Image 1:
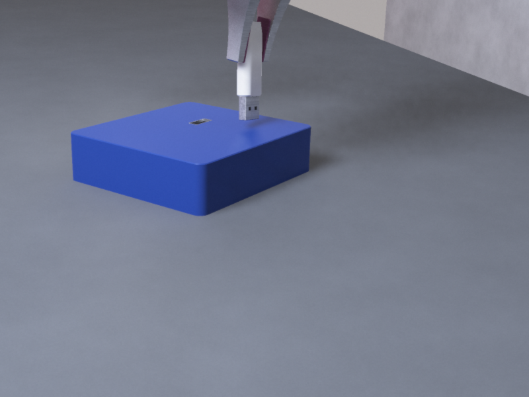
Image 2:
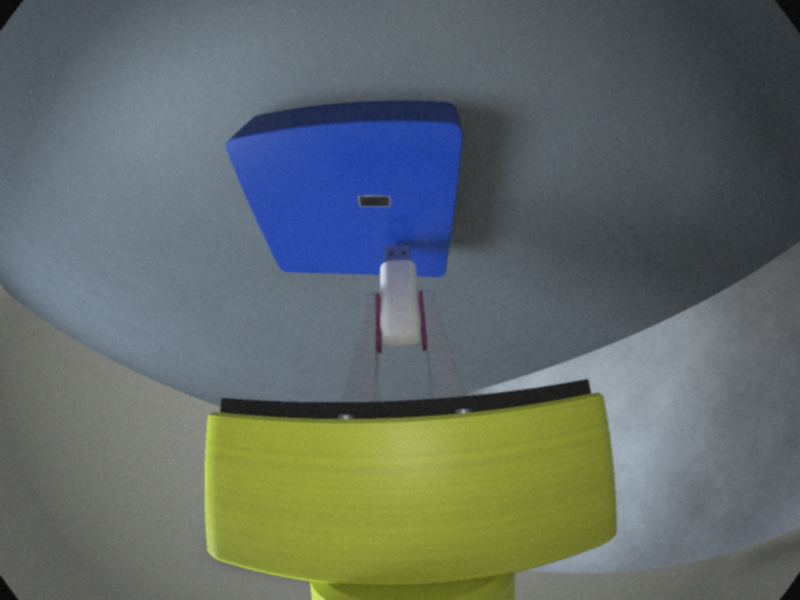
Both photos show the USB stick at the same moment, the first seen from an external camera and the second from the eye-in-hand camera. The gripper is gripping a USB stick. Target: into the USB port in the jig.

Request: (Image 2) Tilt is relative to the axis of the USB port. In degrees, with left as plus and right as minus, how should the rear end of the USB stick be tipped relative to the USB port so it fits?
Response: +5°
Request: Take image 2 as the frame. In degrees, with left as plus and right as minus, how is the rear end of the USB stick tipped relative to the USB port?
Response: -5°
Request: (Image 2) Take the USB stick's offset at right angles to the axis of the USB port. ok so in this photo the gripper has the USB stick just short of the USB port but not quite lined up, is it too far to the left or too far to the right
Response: too far to the right
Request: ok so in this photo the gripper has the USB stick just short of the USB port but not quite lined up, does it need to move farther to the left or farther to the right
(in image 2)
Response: farther to the left
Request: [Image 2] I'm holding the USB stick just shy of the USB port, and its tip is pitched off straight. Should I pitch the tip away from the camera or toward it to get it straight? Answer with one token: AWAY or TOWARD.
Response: TOWARD
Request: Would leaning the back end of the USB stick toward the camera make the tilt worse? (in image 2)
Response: Yes
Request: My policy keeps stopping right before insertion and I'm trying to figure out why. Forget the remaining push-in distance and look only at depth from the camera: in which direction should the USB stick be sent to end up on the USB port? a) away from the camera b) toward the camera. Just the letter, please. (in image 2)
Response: b
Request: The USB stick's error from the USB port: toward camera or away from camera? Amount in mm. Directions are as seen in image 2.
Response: Away from camera, 22.6 mm.
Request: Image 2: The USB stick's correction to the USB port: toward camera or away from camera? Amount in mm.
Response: Toward camera, 22.6 mm.
